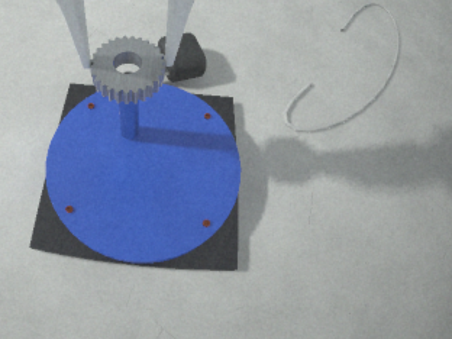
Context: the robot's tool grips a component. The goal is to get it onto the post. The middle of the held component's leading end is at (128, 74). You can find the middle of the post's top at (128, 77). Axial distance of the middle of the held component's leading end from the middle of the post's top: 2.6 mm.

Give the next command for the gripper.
It's lined up and straight, so slide it straight on.
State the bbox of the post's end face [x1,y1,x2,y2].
[120, 71, 135, 83]
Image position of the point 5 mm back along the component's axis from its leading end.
(127, 67)
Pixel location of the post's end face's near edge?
(128, 83)
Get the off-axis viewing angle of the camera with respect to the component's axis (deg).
39
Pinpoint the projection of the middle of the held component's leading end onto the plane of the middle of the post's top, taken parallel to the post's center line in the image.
(128, 77)
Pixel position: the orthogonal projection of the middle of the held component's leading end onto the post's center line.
(128, 74)
